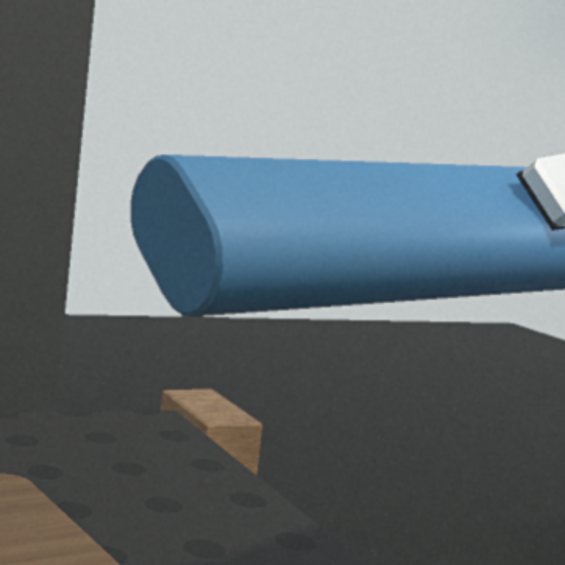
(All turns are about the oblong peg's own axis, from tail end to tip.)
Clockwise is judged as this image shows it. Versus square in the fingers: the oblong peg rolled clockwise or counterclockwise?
Counterclockwise
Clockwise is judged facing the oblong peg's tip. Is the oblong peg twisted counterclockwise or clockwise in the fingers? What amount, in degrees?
13.1° counterclockwise
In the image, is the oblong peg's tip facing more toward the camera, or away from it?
Toward
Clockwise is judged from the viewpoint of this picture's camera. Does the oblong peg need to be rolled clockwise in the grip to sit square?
Yes
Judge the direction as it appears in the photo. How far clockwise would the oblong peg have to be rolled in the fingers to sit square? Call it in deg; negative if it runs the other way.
13.1
